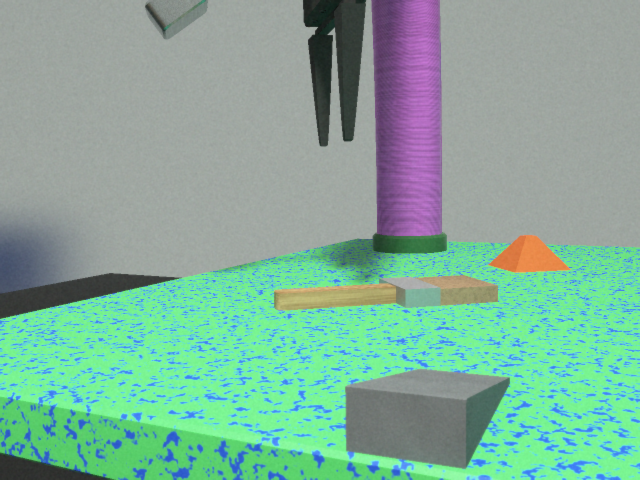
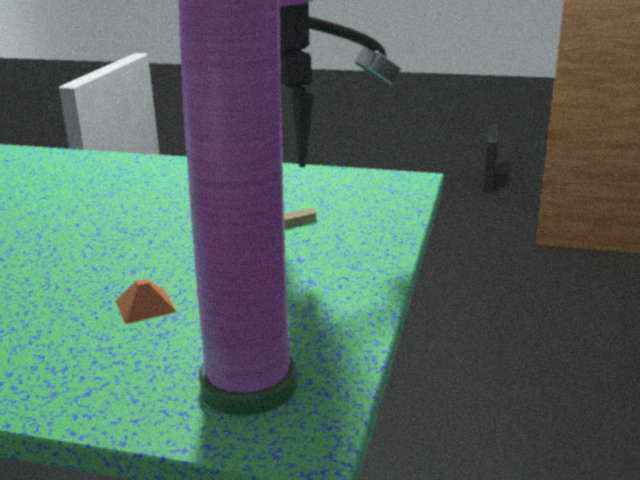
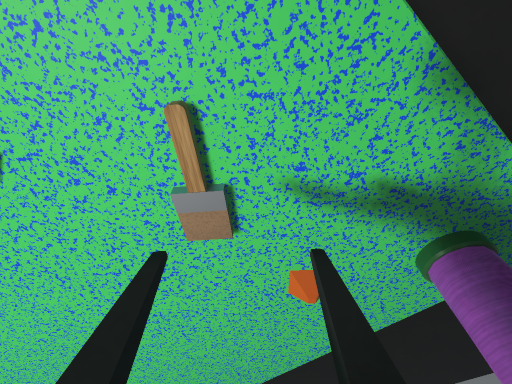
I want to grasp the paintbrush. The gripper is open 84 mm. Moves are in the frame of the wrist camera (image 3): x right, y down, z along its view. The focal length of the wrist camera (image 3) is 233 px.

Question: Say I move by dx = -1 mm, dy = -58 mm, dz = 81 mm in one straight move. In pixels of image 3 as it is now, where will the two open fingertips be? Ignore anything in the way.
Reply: (198, 168) and (288, 167)

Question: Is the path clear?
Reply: Yes

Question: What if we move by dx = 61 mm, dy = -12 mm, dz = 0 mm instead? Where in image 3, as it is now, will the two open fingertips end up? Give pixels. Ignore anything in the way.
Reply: (270, 232) and (414, 230)

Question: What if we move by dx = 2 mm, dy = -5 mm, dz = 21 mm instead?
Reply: (181, 238) and (305, 236)

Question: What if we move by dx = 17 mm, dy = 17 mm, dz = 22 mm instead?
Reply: (204, 270) and (327, 268)

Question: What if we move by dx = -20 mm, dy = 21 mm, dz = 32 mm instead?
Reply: (156, 271) and (272, 269)
